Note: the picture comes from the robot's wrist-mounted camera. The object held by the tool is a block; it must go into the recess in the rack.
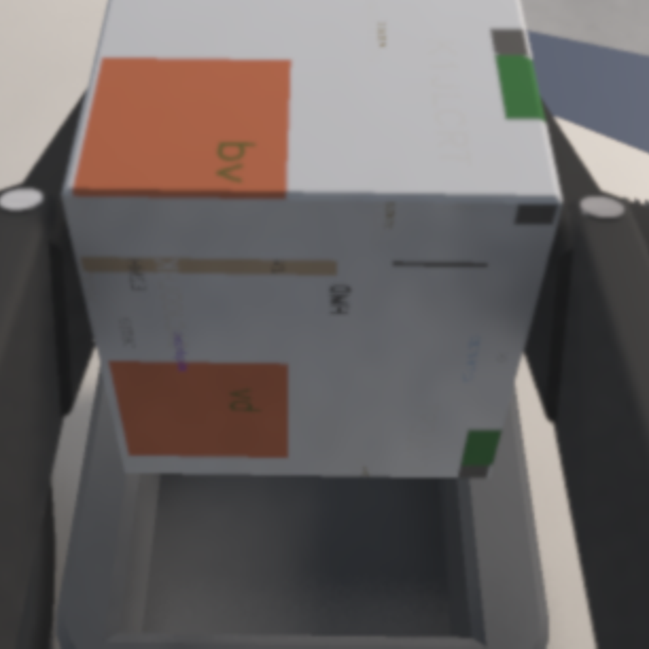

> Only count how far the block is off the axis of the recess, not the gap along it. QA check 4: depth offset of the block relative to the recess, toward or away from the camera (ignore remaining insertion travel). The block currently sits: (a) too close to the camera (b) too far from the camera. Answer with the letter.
b
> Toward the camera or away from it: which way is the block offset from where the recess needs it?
Away
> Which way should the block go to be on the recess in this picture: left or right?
left
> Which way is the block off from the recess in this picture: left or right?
right
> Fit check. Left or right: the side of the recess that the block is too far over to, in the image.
Right
